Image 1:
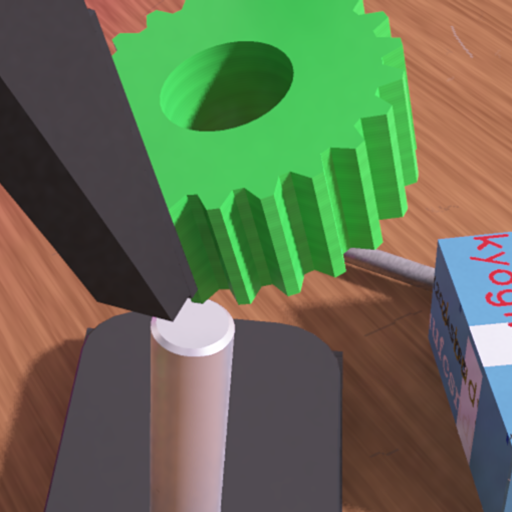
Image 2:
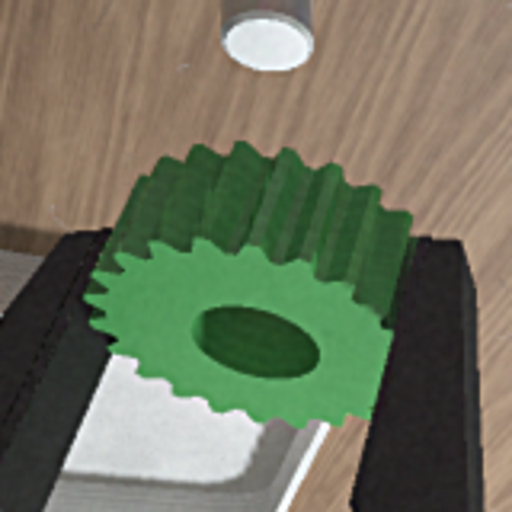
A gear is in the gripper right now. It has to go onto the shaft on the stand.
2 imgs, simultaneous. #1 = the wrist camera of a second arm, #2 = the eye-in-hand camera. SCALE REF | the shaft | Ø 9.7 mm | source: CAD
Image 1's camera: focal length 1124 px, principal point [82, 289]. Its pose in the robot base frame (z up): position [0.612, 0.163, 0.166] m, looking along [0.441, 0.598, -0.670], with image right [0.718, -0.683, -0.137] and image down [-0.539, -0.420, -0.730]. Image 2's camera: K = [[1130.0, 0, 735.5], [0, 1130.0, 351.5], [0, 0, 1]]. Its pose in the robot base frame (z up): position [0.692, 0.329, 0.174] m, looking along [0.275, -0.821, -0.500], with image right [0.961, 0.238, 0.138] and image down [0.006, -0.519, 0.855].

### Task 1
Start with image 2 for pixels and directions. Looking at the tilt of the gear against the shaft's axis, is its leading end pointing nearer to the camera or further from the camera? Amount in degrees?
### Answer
7° further

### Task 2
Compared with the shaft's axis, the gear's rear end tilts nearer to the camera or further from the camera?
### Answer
nearer

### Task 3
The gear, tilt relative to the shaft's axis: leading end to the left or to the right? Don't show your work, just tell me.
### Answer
right

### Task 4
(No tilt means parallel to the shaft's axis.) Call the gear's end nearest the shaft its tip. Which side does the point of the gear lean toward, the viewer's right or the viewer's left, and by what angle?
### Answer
The viewer's right, 15°

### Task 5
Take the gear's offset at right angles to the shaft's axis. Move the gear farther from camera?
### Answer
No

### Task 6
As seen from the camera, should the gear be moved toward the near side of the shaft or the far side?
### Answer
near

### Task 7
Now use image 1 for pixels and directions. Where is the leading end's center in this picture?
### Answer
[253, 181]

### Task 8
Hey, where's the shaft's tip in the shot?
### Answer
[192, 322]

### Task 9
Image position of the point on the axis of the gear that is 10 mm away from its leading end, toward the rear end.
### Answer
[231, 106]

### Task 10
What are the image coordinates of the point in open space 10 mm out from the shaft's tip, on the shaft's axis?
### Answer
[195, 258]

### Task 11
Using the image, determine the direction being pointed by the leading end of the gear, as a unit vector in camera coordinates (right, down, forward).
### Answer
[0.31, 0.64, 0.70]

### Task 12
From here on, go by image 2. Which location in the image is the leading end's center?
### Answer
[288, 250]

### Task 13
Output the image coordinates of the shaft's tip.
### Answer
[267, 45]

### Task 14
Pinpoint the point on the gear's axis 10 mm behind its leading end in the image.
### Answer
[263, 324]

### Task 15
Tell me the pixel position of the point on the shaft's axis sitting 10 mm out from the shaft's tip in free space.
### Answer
[268, 118]

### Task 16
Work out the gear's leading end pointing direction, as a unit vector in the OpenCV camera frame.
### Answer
[0.03, -0.81, 0.59]

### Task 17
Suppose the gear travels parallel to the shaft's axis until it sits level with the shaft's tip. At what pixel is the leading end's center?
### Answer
[286, 80]

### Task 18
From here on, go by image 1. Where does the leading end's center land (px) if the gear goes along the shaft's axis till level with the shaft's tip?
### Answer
[239, 341]

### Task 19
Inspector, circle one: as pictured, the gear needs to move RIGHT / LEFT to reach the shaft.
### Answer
Left

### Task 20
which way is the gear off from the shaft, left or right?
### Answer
right
